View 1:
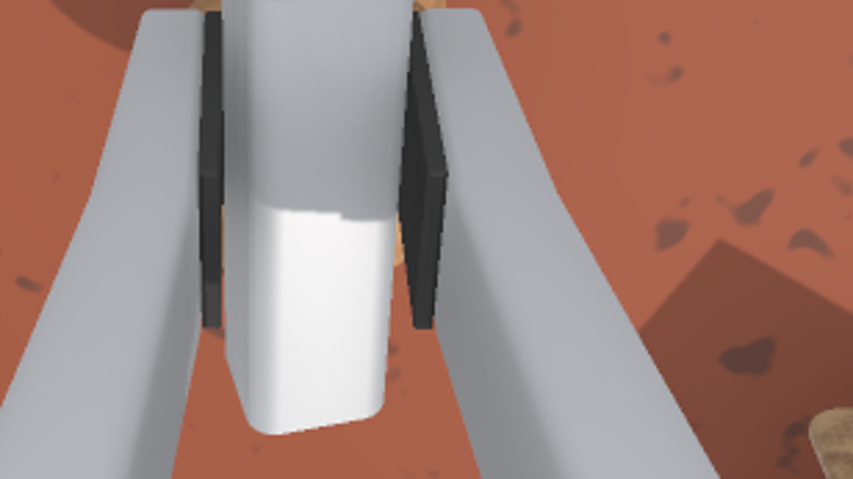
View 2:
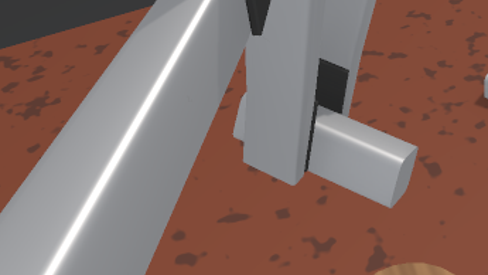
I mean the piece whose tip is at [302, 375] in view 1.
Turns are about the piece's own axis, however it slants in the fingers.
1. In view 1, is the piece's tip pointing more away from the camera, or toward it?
Away

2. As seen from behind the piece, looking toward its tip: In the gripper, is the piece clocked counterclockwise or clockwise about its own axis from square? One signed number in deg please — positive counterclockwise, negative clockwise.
14

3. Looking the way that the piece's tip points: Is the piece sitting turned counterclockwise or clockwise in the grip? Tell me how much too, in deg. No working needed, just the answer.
Counterclockwise, 14°
